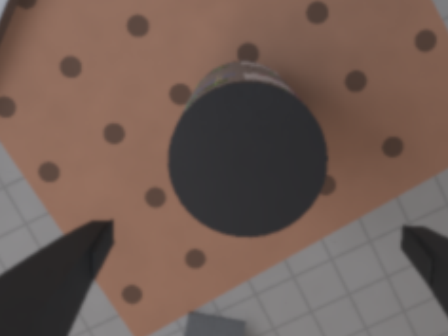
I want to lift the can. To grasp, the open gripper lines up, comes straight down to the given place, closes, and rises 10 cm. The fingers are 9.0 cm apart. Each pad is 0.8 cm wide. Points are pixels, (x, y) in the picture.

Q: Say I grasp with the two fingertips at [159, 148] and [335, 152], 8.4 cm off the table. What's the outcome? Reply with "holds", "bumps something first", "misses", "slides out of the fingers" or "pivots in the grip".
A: holds
